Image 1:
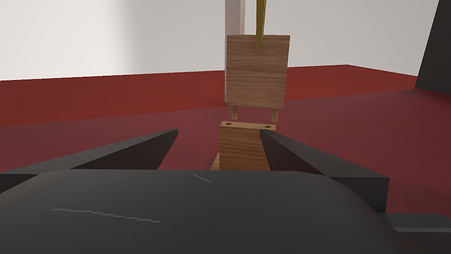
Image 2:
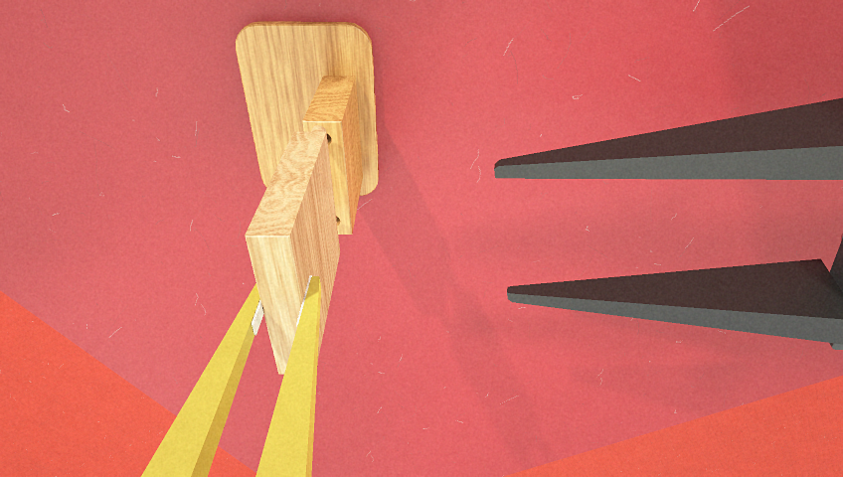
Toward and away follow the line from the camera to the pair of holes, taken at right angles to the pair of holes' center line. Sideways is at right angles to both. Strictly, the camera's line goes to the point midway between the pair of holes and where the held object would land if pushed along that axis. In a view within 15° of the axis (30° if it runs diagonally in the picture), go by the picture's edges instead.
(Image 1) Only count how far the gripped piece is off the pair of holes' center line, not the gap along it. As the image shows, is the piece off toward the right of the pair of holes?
Yes
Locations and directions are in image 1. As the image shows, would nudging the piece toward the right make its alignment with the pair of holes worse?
Yes
